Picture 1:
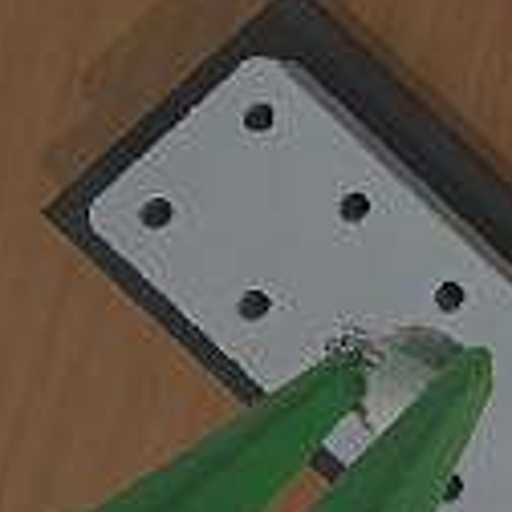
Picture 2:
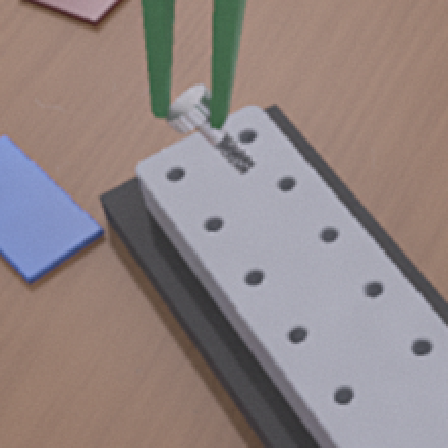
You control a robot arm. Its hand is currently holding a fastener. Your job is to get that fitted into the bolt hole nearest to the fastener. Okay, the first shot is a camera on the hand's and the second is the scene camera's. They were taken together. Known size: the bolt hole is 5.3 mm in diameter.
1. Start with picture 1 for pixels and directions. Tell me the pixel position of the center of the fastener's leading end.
(346,345)
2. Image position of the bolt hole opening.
(448,296)
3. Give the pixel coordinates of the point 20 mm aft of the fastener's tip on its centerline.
(411,383)
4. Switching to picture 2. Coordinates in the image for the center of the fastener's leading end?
(248,167)
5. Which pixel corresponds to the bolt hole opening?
(297,334)
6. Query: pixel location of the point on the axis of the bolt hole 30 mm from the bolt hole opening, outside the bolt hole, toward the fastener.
(280,263)
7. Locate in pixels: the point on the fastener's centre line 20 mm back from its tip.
(192,110)
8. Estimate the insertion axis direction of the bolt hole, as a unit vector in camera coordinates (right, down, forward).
[0.05, 0.75, 0.66]
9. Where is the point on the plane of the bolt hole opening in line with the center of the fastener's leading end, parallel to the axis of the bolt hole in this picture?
(292,345)
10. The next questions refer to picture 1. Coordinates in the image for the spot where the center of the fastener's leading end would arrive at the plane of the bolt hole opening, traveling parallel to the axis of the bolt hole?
(451,276)
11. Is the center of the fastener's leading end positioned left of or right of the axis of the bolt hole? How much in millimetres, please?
0 mm
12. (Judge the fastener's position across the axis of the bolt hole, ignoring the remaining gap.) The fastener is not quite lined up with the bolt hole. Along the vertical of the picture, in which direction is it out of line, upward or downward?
Upward
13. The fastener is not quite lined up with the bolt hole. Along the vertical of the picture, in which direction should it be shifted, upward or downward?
Downward
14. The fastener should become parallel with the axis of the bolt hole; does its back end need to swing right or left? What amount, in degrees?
left, 34°
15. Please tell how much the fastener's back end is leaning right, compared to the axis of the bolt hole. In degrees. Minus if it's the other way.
34
